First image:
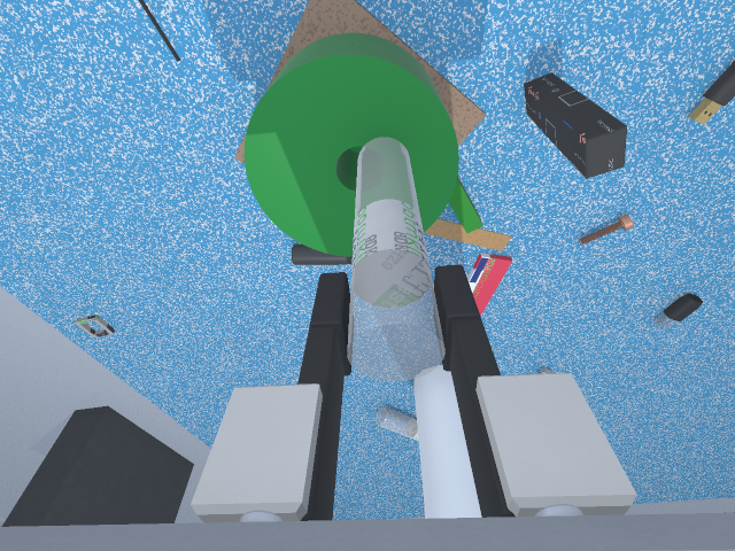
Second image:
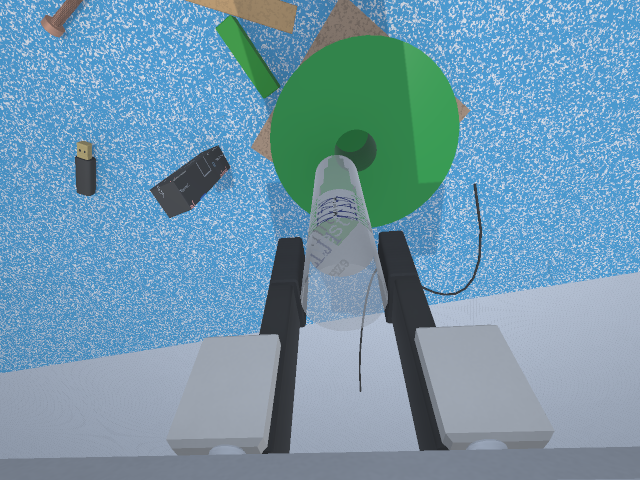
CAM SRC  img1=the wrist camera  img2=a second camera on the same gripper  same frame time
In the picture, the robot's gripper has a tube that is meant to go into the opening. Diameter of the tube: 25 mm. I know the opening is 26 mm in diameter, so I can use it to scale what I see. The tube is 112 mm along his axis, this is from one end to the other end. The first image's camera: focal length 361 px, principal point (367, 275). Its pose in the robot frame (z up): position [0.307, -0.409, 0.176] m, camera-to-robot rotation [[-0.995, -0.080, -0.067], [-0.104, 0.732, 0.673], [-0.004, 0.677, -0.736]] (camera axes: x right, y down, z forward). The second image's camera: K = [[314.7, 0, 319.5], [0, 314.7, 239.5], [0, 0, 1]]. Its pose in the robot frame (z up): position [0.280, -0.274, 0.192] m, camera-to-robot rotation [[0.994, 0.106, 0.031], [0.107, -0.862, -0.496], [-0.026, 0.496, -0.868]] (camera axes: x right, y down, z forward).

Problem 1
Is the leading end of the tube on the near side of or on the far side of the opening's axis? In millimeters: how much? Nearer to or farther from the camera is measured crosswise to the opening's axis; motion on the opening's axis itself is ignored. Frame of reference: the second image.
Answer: far side, 8 mm
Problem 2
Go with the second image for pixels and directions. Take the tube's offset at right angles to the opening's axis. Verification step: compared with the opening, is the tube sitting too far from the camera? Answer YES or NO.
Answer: YES
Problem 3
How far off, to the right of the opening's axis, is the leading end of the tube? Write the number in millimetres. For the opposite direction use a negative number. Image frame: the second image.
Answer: -14
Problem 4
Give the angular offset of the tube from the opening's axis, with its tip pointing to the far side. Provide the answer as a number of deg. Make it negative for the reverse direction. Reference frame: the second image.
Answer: 0
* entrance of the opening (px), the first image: (360, 170)
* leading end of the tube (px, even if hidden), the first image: (383, 161)
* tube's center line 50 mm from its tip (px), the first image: (387, 219)
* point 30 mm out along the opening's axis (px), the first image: (359, 199)
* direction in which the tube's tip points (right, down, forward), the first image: [0.00, -0.68, 0.74]
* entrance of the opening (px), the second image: (355, 151)
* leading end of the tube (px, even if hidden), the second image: (336, 175)
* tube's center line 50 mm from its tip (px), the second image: (338, 210)
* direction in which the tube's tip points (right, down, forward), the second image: [0.03, -0.50, 0.87]
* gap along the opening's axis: 13 mm
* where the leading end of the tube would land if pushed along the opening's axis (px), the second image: (335, 168)
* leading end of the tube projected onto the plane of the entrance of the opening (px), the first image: (382, 150)
